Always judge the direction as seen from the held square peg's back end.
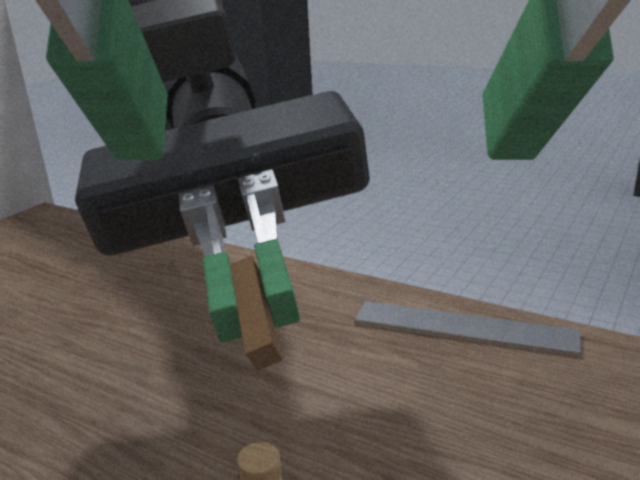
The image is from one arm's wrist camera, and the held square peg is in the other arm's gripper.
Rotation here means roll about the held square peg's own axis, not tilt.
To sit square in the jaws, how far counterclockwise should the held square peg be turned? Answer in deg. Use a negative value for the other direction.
+11
